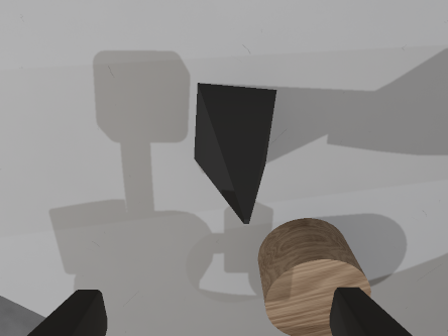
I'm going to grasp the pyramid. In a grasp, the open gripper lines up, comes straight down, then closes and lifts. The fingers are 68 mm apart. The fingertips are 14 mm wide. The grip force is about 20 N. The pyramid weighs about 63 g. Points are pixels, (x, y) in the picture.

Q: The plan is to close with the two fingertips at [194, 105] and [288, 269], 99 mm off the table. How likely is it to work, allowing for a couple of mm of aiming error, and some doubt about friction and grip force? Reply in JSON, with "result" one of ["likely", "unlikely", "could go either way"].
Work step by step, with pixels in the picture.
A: Way in: clear.
The fingers overlap it by 9 mm from their tips.
Width at the pads: 6 mm
Once gripped, the pads press on it about 15° from head-on.
Weight: about 63 g
Center of mass: [235, 141], 0 mm horizontally from the middle of where it's gripped
The pads can hold that.
Answer: {"result": "likely"}
